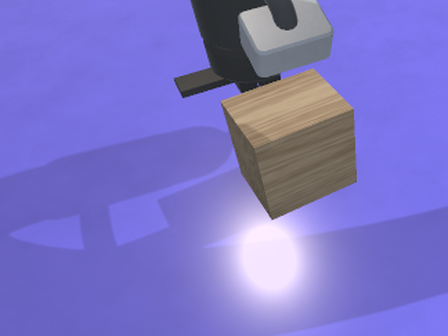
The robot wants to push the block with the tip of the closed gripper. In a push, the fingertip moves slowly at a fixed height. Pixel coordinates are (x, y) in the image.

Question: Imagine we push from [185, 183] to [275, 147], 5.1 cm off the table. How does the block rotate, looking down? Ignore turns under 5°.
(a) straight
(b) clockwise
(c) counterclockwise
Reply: c
